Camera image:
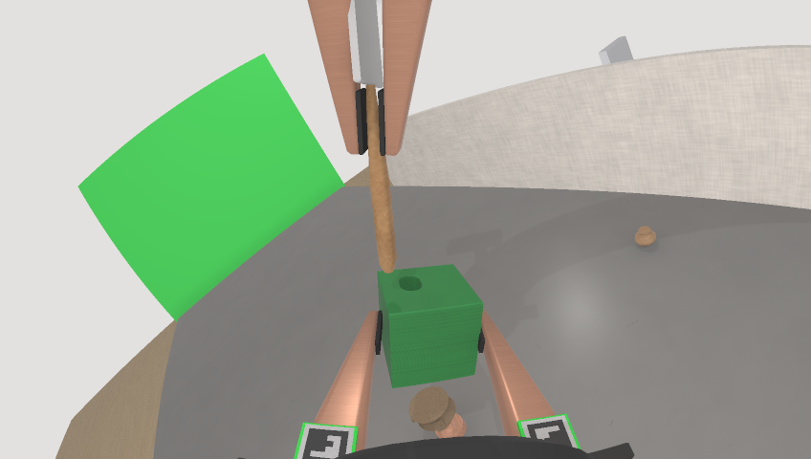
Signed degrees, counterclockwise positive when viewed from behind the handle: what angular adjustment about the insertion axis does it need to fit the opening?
+20

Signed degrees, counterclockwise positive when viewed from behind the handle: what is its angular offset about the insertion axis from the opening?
-20

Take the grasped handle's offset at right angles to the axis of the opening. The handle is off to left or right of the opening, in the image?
Left

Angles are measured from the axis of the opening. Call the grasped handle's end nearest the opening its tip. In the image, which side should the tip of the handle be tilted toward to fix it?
Left

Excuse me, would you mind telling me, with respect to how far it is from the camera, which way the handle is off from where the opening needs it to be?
Too near the camera

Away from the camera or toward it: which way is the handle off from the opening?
toward

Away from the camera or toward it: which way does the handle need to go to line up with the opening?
away
